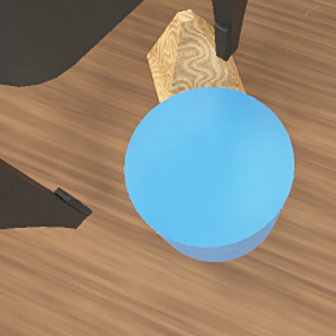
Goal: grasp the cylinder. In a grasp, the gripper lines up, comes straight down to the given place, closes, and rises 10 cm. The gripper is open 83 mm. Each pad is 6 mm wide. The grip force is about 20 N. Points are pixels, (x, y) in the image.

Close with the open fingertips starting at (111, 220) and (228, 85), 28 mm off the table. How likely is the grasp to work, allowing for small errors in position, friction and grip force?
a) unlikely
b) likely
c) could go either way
a
